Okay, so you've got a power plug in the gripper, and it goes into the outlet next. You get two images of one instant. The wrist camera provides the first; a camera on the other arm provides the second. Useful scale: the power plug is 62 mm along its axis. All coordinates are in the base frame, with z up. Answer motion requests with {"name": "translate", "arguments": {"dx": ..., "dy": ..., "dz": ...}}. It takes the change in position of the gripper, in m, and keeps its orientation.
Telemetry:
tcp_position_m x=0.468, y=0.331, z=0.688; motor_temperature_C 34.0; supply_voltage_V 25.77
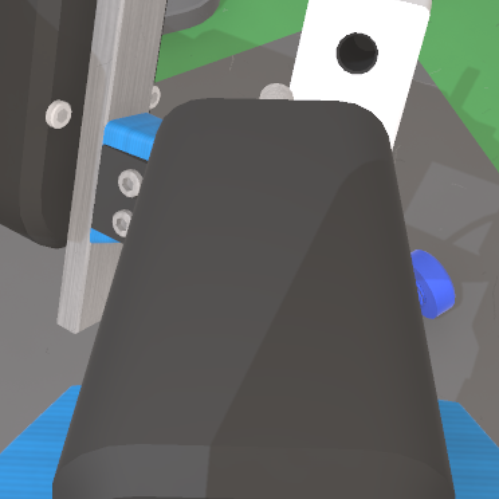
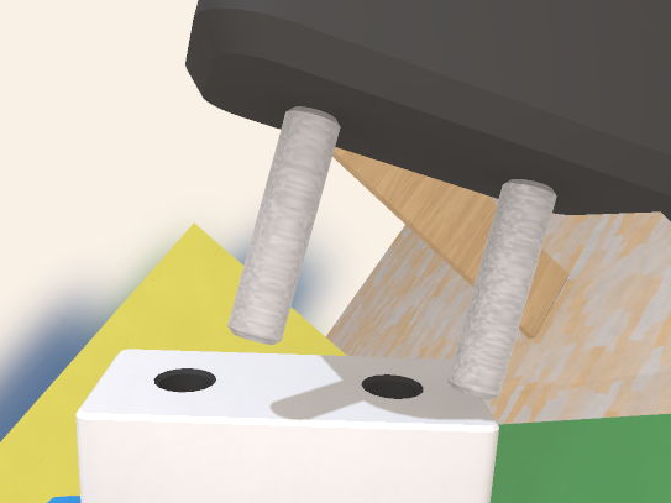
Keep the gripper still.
{"name": "translate", "arguments": {"dx": 0.000, "dy": 0.000, "dz": 0.000}}
